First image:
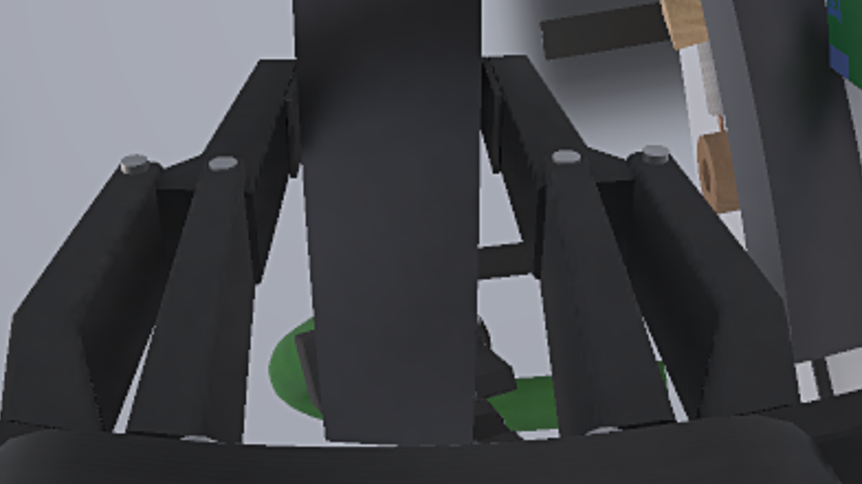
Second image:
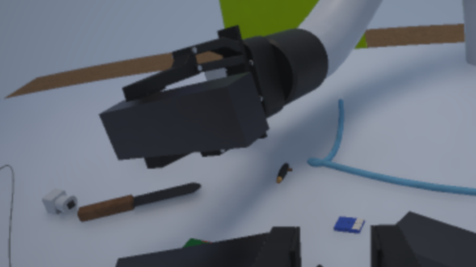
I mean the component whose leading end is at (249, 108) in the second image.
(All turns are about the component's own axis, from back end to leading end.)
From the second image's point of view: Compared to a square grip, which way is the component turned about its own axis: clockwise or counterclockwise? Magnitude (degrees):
Counterclockwise, 6.1°
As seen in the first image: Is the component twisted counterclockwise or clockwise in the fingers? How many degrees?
Clockwise, 6.1°
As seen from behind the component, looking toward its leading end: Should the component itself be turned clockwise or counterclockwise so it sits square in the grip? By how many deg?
Counterclockwise, 6.1°
